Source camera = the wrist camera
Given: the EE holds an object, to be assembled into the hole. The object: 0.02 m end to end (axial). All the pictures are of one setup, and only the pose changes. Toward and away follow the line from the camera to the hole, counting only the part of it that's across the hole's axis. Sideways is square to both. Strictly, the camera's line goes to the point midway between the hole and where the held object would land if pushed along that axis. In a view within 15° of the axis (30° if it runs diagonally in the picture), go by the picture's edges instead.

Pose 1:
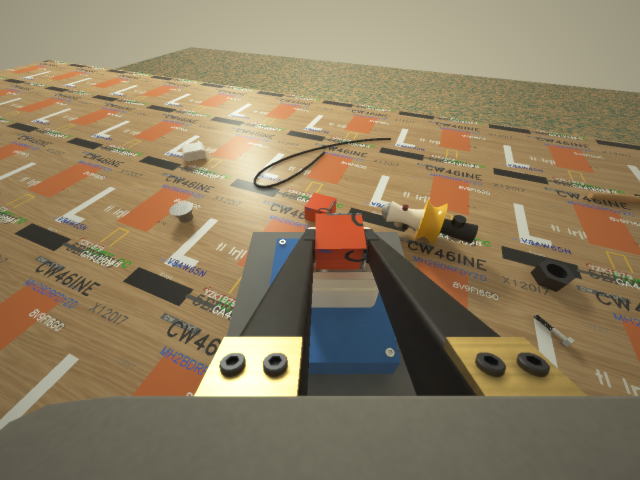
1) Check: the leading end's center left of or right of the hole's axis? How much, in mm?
Left, 1.5 mm

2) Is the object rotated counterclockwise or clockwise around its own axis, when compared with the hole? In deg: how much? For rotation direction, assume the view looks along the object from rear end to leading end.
0 degrees
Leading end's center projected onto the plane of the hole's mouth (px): (338, 252)

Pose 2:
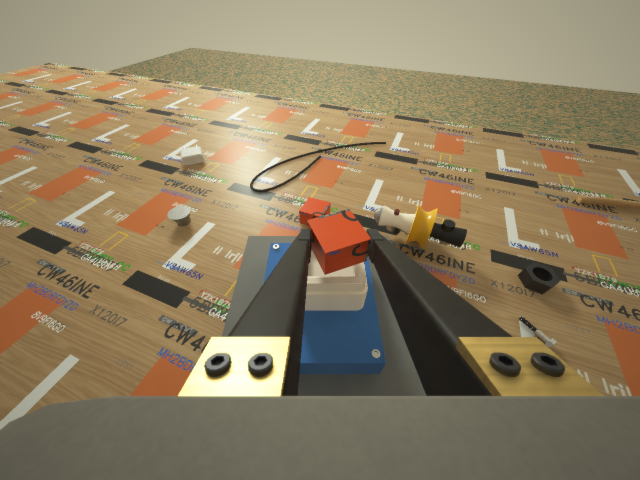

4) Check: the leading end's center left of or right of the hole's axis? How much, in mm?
Right, 4.3 mm

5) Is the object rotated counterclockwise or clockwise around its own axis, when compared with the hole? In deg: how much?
Counterclockwise, 22 degrees
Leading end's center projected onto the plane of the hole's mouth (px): (335, 260)

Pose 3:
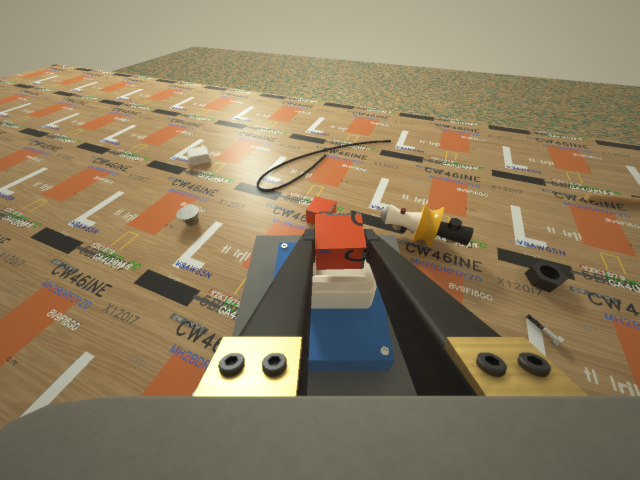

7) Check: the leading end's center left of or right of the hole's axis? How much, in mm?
0.0 mm

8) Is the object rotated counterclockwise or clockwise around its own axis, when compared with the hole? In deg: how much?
0 degrees
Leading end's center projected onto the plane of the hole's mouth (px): (338, 261)

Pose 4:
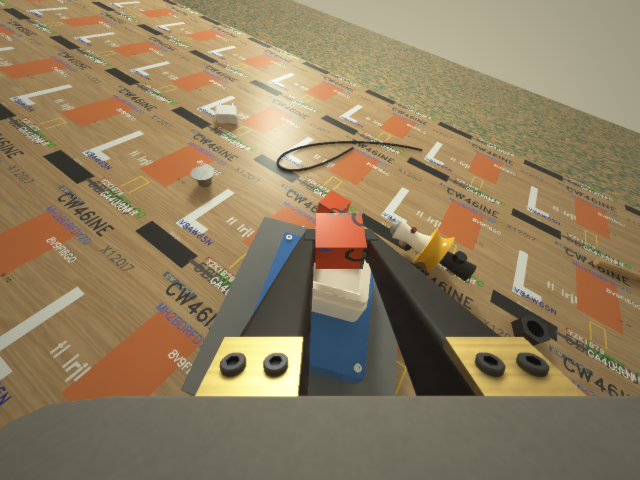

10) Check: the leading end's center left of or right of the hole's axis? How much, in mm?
Left, 4.4 mm

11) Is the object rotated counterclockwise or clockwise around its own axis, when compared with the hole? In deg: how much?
Counterclockwise, 12 degrees
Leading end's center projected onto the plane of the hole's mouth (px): (333, 264)

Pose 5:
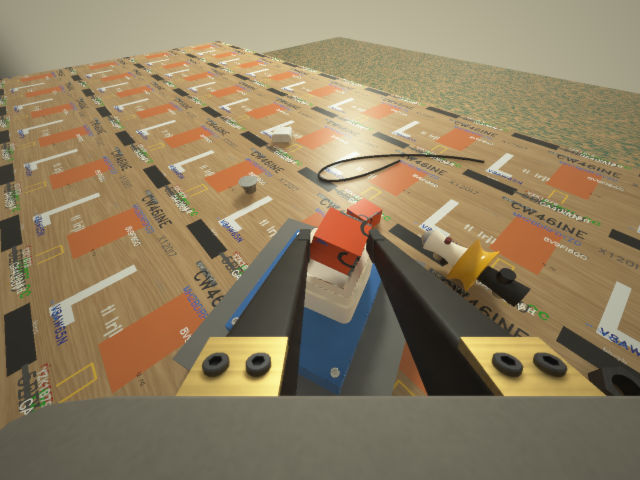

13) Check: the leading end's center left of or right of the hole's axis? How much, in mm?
Right, 3.3 mm

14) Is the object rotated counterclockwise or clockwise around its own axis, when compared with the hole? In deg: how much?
Counterclockwise, 5 degrees
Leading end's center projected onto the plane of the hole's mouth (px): (335, 256)

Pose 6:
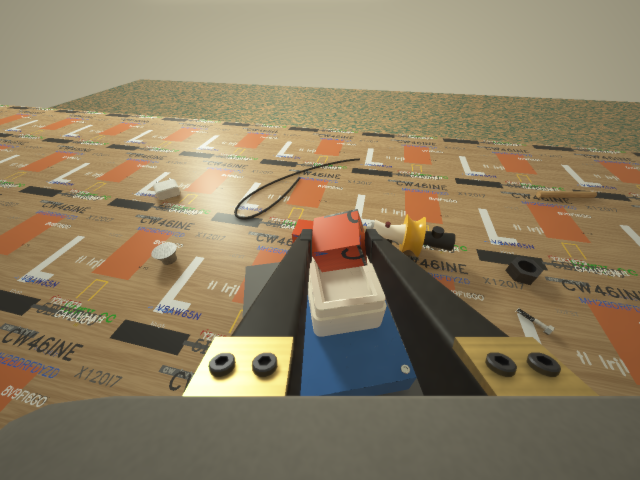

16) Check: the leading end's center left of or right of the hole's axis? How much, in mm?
Left, 1.4 mm

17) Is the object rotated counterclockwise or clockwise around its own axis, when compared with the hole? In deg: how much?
Clockwise, 13 degrees
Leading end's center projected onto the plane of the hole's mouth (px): (342, 270)

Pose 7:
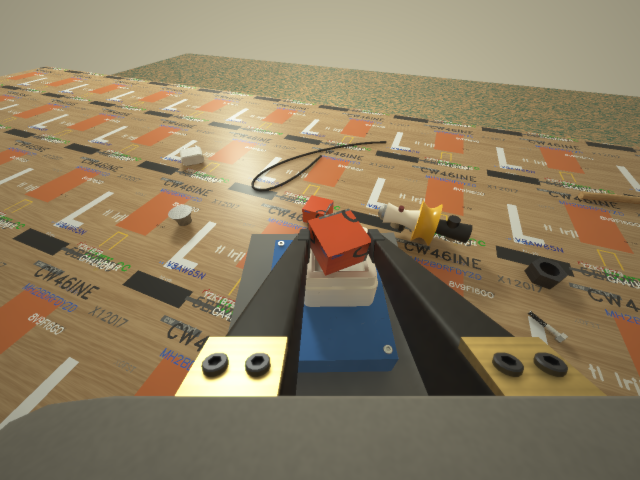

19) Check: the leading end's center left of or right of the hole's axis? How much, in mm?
Left, 1.9 mm

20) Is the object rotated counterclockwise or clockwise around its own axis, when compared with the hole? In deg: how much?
Counterclockwise, 24 degrees
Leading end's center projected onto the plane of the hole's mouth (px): (335, 254)

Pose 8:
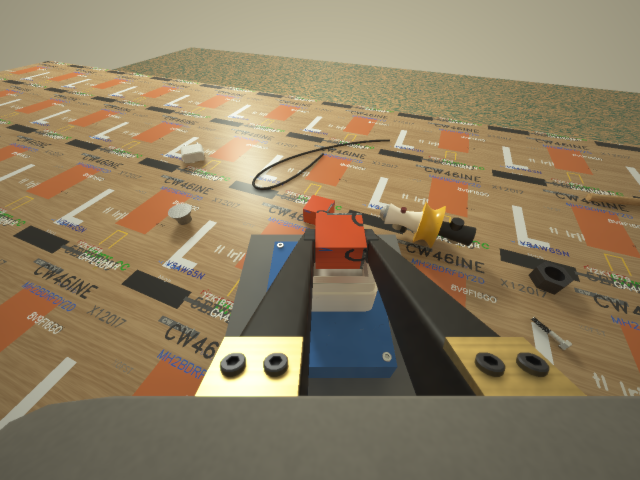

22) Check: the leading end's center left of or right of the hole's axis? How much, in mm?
0.0 mm

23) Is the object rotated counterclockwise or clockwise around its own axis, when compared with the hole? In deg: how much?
0 degrees
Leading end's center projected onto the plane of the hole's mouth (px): (337, 254)
